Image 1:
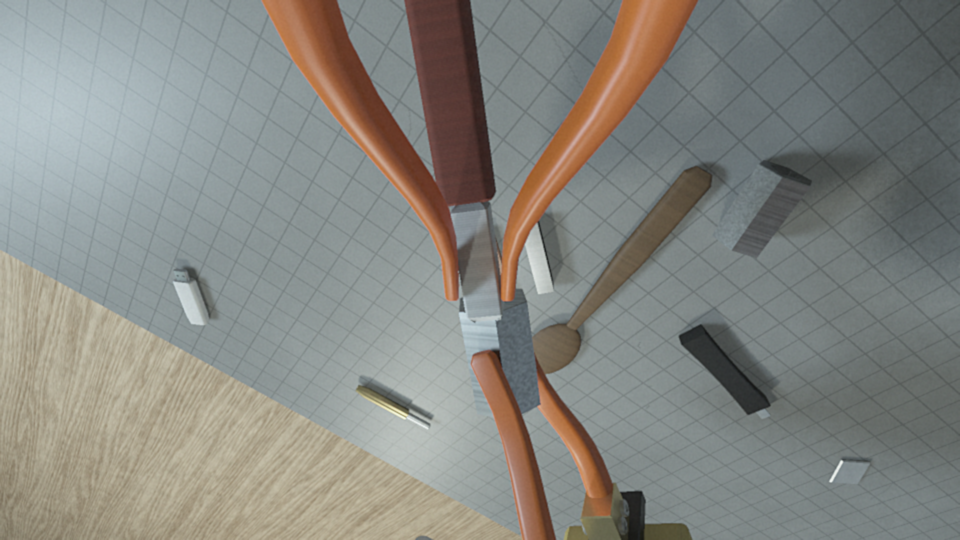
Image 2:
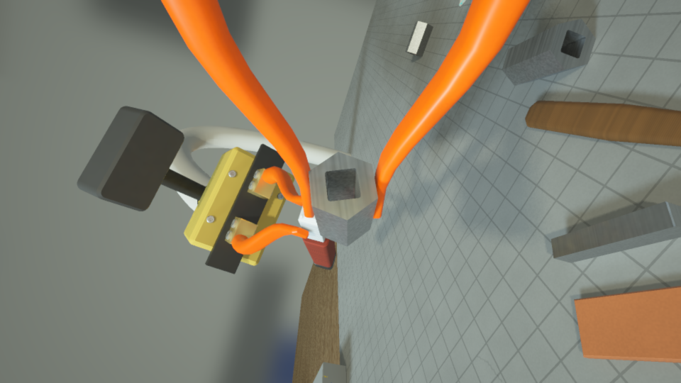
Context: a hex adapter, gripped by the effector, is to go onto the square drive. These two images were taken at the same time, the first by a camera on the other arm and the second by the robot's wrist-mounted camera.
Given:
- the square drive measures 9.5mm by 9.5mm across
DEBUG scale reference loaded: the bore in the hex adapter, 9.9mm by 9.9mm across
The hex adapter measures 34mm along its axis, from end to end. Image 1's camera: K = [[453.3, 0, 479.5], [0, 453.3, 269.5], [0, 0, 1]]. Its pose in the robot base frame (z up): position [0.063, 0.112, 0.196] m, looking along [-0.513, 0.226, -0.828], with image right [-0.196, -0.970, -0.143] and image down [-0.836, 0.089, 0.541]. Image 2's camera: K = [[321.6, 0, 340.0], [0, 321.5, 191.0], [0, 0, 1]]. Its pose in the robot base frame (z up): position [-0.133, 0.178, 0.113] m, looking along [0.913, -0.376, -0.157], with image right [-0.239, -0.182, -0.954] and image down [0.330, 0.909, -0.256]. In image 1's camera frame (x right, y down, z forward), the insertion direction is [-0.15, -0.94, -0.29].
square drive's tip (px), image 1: [487, 316]
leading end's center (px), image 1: [491, 299]
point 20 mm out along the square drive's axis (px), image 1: [497, 381]
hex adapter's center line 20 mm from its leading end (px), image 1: [501, 359]
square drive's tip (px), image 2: [312, 211]
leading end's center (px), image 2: [343, 218]
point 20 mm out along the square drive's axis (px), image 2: [306, 193]
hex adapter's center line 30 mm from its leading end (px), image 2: [342, 189]
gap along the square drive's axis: 0.3 mm
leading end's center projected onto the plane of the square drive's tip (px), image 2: [343, 219]
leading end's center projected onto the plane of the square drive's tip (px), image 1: [491, 298]

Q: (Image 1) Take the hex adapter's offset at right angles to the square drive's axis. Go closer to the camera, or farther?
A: Closer.

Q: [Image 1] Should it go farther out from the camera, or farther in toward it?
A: Farther in toward the camera, 12.9 mm.

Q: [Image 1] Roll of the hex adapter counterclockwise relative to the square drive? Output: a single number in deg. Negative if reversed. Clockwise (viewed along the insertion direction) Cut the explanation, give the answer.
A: 22

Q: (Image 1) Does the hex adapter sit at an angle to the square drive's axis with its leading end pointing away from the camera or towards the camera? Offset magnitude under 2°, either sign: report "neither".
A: neither
